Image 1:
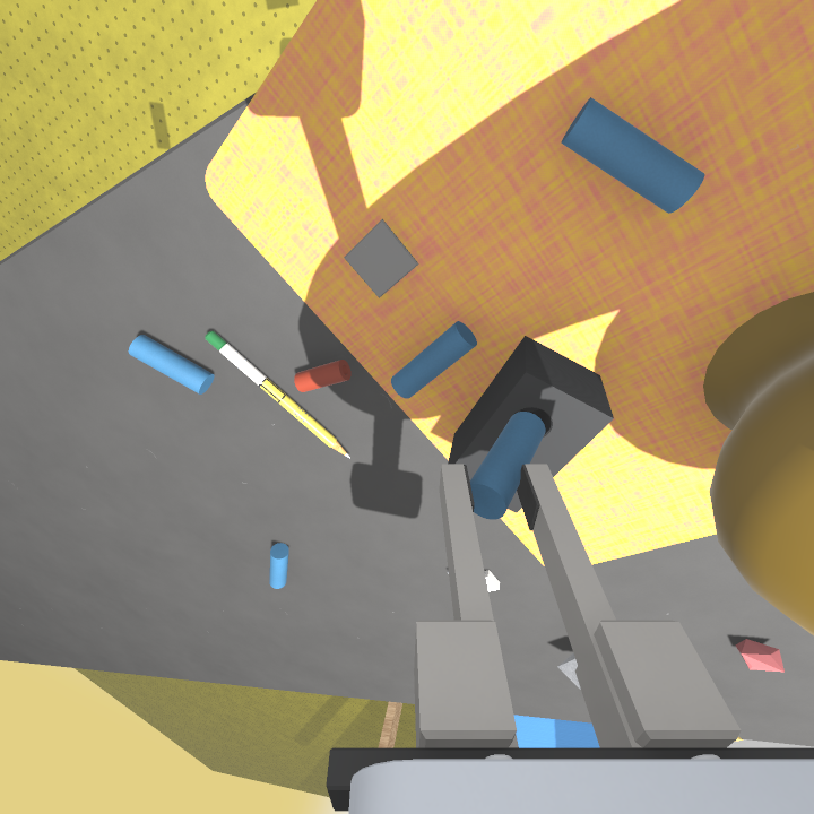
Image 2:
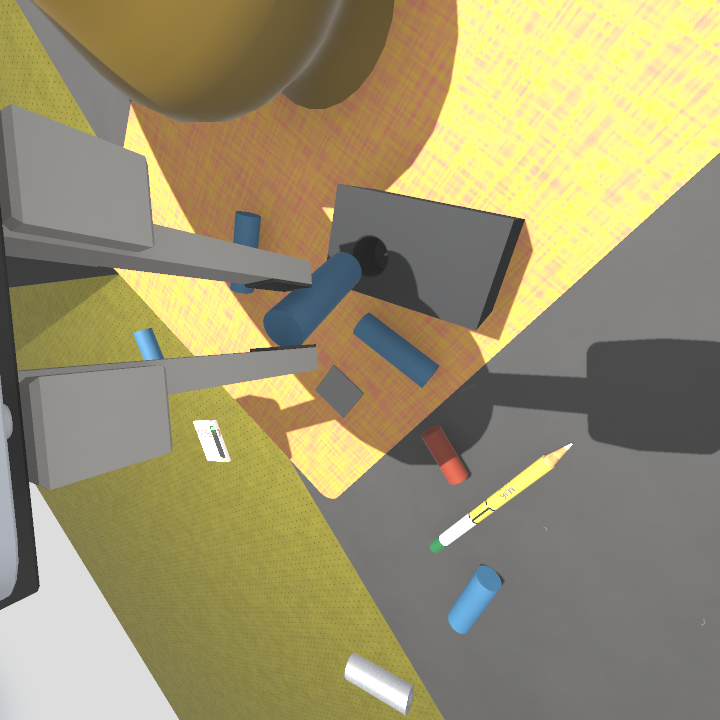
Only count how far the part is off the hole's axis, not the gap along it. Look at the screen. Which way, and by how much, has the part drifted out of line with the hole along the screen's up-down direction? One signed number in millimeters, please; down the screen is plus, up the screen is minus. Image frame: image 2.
+3 mm
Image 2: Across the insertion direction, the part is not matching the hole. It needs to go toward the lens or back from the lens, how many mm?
Toward the lens, 6 mm.
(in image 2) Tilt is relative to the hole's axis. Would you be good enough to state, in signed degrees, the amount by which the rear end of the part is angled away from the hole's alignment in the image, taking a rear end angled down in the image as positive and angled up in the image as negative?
+17°
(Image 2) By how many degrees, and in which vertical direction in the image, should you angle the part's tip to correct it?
17° down
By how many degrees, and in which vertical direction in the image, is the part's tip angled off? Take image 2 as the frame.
17° up
